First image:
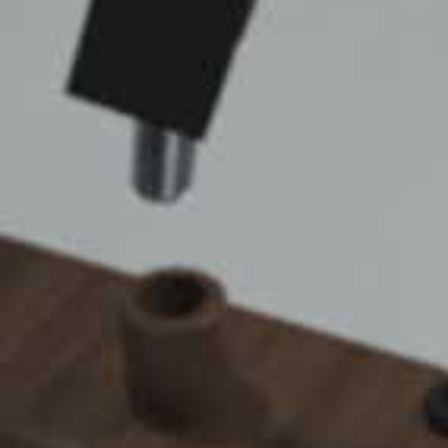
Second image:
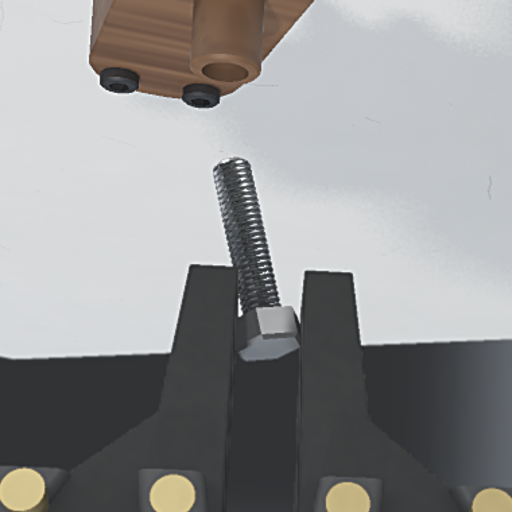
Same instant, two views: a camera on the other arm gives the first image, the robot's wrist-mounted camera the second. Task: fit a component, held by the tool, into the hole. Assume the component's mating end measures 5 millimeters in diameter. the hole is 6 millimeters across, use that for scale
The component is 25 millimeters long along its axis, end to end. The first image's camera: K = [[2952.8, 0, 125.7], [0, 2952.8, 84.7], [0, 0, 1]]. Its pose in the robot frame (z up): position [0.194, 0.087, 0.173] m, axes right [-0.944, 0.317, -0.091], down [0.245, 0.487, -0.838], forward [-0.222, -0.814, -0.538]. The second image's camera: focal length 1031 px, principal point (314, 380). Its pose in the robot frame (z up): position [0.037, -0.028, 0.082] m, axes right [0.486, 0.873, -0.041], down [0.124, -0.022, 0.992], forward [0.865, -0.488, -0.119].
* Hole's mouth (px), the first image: (171, 297)
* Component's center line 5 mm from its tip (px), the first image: (164, 141)
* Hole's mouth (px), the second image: (225, 72)
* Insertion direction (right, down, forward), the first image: [0.09, 0.84, 0.54]
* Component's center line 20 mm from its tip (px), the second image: (262, 312)
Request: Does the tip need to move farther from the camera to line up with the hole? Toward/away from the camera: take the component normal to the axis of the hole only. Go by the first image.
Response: Yes
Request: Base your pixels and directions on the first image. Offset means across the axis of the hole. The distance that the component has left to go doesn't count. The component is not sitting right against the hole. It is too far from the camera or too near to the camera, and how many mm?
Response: Too near to the camera, by 1.5 mm.
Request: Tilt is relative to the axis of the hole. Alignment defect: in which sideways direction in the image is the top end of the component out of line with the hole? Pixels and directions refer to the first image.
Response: Right
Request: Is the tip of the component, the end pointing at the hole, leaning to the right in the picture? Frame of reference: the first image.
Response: No
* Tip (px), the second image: (231, 166)
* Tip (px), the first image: (161, 181)
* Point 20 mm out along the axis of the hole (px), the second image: (217, 224)
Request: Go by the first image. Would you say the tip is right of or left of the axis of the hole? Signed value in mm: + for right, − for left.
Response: 0.2
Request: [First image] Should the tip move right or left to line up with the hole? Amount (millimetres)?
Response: Left, 0.2 mm
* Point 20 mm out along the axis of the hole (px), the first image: (150, 94)
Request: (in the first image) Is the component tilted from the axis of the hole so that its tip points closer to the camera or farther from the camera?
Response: Farther
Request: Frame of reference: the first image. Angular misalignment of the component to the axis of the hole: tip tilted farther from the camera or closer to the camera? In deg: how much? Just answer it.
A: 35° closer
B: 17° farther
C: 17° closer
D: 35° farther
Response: B
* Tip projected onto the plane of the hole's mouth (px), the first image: (174, 307)
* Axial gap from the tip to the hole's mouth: 12.6 mm
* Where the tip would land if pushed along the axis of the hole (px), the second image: (236, 71)
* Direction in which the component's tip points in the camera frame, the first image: [-0.04, 0.66, 0.75]
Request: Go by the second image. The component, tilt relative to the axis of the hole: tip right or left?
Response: Left
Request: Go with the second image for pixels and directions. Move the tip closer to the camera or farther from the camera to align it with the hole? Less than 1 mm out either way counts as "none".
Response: none
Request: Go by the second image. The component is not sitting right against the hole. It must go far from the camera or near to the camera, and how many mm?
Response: Far from the camera, by 0.6 mm.
